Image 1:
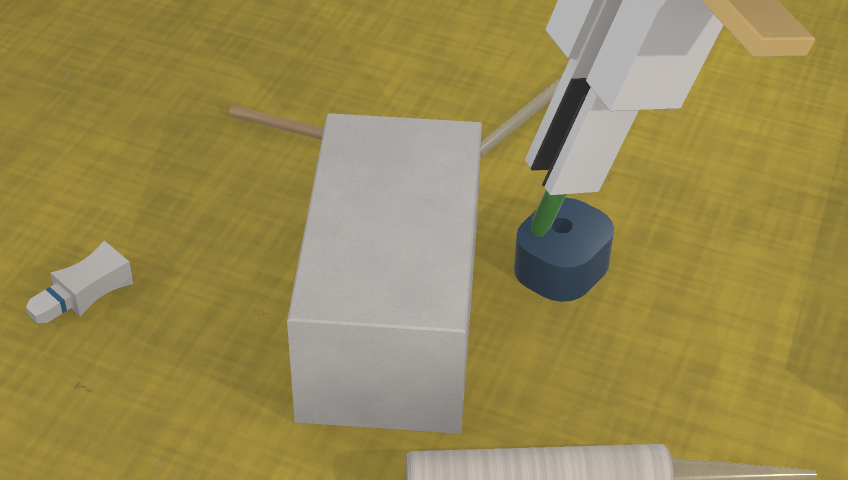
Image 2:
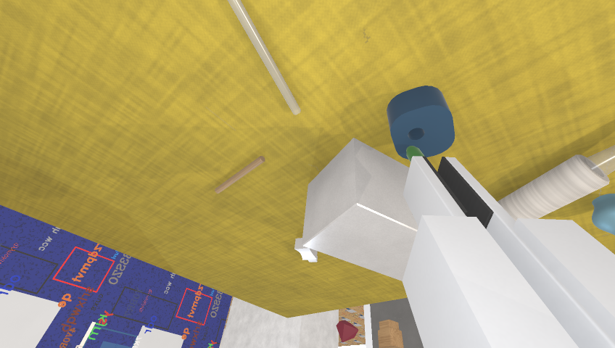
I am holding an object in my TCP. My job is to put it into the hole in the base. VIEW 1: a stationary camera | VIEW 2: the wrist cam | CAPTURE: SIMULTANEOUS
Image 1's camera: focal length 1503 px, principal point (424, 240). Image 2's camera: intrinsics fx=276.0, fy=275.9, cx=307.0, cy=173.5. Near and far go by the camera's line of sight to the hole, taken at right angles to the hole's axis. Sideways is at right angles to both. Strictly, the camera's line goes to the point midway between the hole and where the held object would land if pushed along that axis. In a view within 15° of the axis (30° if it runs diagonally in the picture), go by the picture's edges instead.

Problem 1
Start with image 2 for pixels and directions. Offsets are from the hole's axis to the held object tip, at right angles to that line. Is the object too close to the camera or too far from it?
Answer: Too far
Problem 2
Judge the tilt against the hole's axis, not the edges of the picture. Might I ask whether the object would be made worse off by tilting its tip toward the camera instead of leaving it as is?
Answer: No
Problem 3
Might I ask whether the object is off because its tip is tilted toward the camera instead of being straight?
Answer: No
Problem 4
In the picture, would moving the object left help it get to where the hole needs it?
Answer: No
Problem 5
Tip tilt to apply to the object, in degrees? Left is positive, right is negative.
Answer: -10°
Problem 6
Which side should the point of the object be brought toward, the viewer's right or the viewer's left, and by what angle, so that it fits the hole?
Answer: The viewer's right, 10°
